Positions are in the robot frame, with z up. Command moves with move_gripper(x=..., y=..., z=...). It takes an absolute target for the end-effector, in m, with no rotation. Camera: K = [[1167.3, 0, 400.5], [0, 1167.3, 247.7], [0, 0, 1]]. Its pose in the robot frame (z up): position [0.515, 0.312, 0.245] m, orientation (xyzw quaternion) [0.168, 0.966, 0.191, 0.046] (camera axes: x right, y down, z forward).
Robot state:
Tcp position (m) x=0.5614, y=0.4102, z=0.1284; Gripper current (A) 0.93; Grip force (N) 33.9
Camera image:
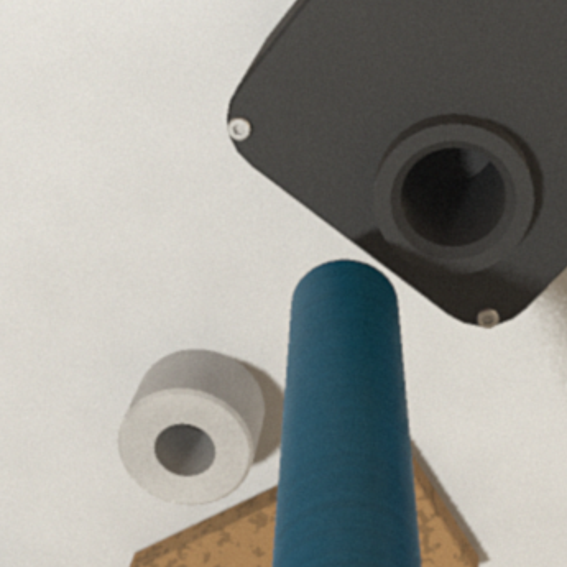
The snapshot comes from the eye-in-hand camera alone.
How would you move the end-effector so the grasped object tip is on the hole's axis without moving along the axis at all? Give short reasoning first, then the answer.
Now at x=0.5614, y=0.4102, z=0.1284
Move by x=-0.0261, y=-0.0093, z=0.0000
x: 0.5614 - 0.0261 = 0.5353
y: 0.4102 - 0.0093 = 0.4009
z: 0.1284 + 0.0000 = 0.1284
Final answer: move_gripper(x=0.5353, y=0.4009, z=0.1284)
